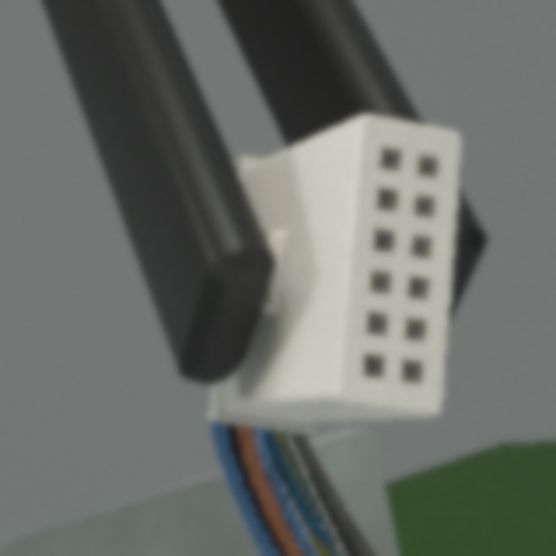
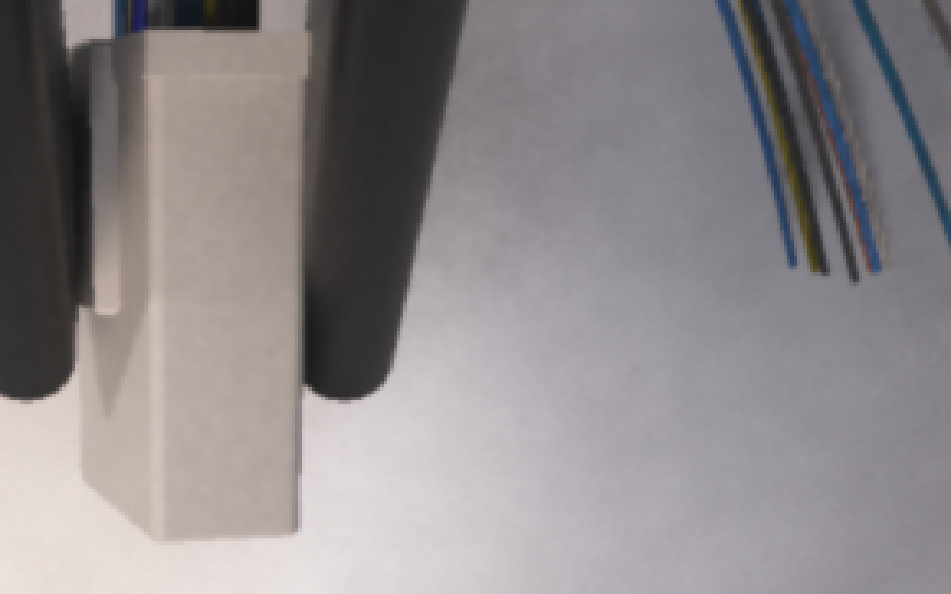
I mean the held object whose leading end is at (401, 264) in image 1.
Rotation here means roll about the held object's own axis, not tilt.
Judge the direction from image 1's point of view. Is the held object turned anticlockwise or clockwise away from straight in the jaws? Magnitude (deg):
13.8 degrees clockwise

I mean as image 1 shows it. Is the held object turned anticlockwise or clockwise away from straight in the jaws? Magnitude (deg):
13.8 degrees clockwise

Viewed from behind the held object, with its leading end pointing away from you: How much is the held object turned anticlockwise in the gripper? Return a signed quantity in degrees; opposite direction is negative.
+13.8
